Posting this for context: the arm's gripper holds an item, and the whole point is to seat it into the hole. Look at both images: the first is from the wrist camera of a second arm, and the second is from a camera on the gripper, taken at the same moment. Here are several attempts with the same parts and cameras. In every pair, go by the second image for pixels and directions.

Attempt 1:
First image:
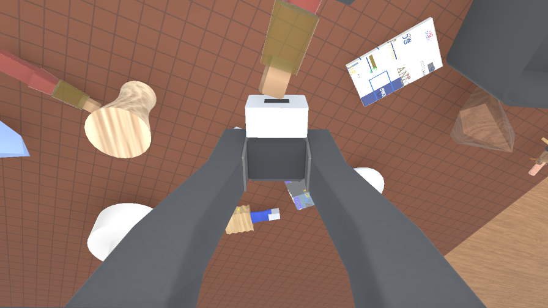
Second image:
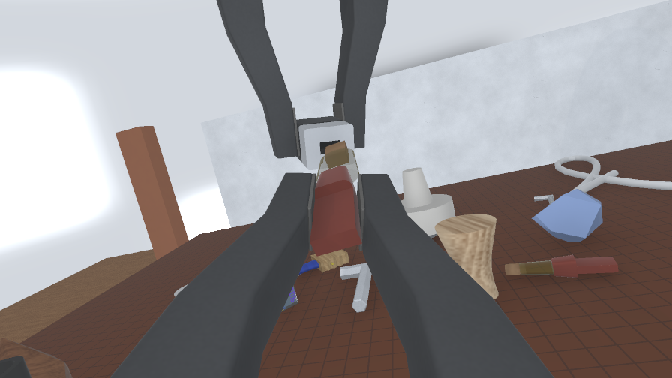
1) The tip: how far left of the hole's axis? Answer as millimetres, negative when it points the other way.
-1.9
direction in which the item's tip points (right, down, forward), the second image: [0.01, -0.49, 0.87]

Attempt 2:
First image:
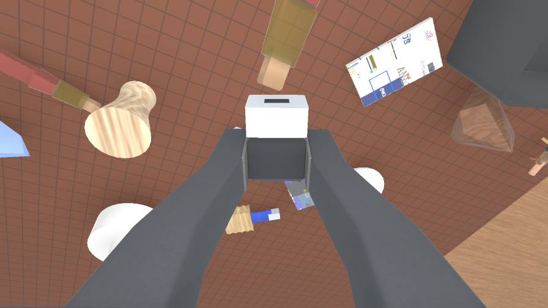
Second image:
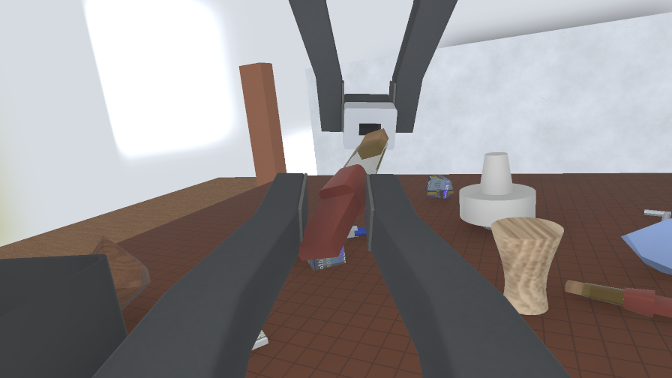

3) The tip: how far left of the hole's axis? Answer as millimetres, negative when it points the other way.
-2.1
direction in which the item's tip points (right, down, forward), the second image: [0.35, -0.61, 0.71]
